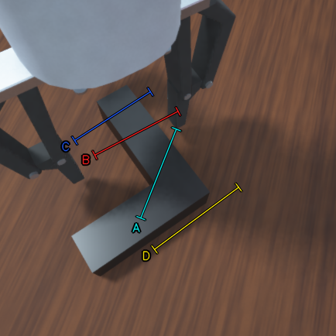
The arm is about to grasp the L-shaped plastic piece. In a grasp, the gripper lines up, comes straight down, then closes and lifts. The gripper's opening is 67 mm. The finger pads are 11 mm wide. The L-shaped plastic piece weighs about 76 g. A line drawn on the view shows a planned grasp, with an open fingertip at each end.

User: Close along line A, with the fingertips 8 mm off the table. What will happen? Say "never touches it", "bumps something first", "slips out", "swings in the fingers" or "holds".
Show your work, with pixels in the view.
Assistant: Open fingertips: [140, 218] and [176, 129]
Way in: a finger hits the L-shaped plastic piece at [143, 226].
Answer: bumps something first
